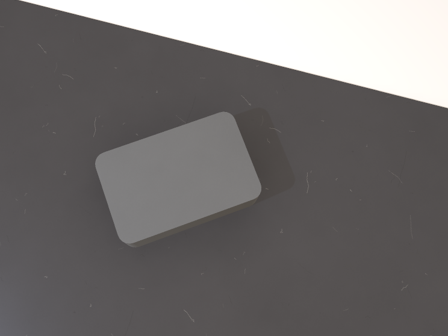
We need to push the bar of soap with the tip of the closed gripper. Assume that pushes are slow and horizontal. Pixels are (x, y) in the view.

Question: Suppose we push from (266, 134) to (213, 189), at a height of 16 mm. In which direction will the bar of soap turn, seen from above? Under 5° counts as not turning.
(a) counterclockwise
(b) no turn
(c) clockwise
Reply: c
